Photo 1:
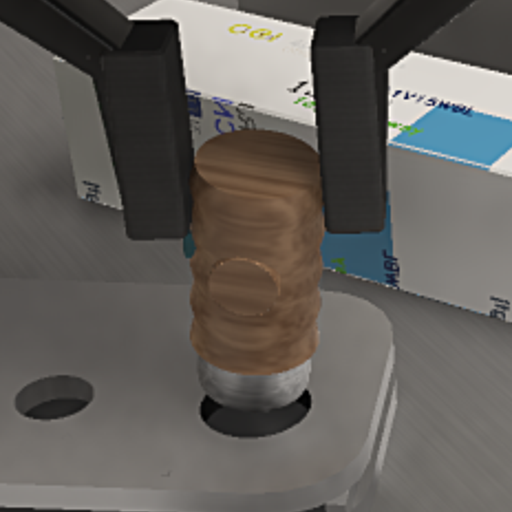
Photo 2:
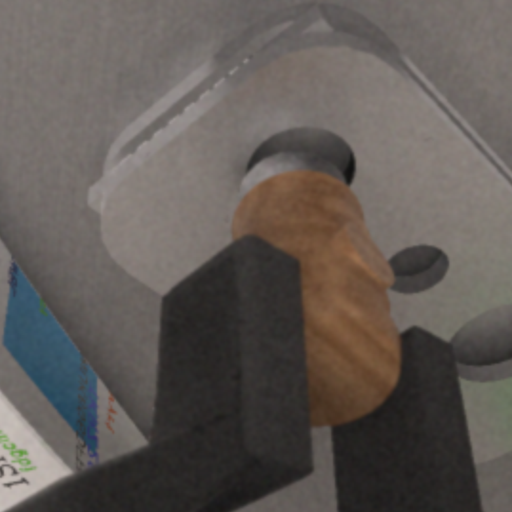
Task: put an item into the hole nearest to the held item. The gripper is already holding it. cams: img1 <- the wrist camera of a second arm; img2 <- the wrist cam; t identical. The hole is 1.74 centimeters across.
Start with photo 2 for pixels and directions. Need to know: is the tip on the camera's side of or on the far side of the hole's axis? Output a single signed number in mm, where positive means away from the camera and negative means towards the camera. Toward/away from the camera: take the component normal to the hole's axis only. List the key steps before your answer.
Photo 2: tip at (292, 197), hole at (301, 172)
Photo 1: tip at (253, 378), hole at (255, 405)
Let g be the gap along the axis, d the offset away from photo 2's camera, and s the offset to the right in photo 2
s ≈ -2.1 mm
In photo 2 it looks 3.5 mm out along the axis: 0.64 g + 0.77 d + 0.01 s = 3.5
In photo 1 it looks 0.2 mm across the axis (right is positive): -0.69 d - 0.73 s = 0.2
Solving: g = 3.2 mm, d = 1.9 mm
=> +1.9

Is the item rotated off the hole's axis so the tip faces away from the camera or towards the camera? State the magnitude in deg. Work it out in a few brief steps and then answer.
Tip at (292, 197)
30 mm back along its center line: (314, 320)
If it were straight, that would be at (322, 345)
The difference has a component of 23.5 px towards the camera
At about 5.01 px/mm, that's 23.5 / 5.01 = 4.7 mm
Its tail end leans asin(4.7 / 30) = 9° that way, so its tip points away from the camera
=> 9° away

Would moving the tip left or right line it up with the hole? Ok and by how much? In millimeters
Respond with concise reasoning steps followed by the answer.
Tip at (292, 197), hole at (301, 172)
Gap along the axis ≈ 3.2 mm
Pushed straight in, it lands at (290, 183)
Its miss has a component of 13.3 px left
Scale that way ≈ 6.4 px/mm
Offset = 13.3 / 6.4 = 2.1 mm
=> 2.1 mm right
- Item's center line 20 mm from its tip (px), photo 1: (256, 276)
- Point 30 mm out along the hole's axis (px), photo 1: (234, 239)
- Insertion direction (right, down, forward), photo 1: [-0.03, 0.80, 0.60]
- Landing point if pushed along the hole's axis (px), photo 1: (255, 394)

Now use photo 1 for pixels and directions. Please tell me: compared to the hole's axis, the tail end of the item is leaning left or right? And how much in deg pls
6° right

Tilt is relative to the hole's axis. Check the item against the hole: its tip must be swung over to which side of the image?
Right
